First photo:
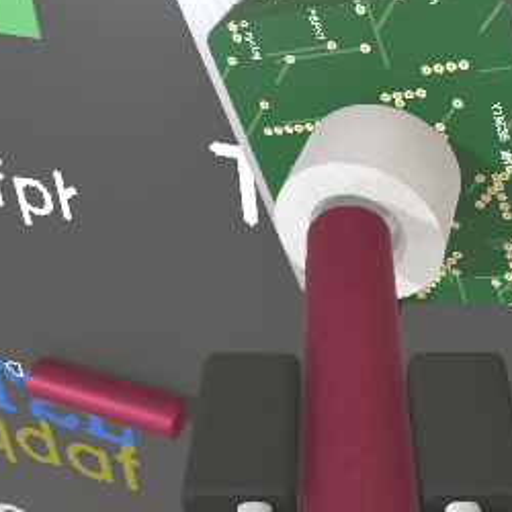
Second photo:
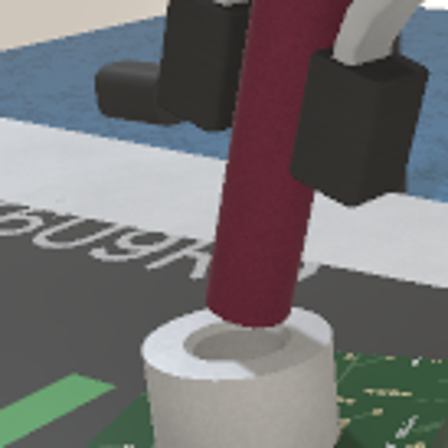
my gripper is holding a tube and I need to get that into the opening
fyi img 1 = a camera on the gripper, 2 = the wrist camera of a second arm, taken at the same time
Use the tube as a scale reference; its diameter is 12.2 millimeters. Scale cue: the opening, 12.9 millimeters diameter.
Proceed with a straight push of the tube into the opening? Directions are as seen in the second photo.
Not yet. Swing the tube's tail end 14° left and 11° farther from the camera, pivoting on its tip. Move the tube 2 mm left and 2 mm closer to the camera. Then slide it straight in.
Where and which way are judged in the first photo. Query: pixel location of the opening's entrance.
[356, 234]
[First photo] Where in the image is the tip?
[348, 238]
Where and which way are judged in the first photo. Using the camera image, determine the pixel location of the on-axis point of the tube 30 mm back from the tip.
[354, 427]
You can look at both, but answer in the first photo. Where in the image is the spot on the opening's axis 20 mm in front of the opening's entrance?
[315, 339]
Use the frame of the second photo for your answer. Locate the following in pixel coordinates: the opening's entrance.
[237, 339]
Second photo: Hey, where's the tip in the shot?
[248, 304]
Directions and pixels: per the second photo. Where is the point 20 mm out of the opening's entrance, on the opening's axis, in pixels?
[222, 202]
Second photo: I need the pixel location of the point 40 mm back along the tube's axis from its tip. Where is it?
[297, 33]
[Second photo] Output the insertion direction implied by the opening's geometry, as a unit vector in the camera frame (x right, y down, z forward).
[0.05, 0.90, 0.42]
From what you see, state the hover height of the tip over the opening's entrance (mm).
4 mm
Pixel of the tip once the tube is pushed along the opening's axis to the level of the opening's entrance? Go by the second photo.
[251, 331]
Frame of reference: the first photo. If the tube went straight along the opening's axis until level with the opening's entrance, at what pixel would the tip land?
[356, 219]
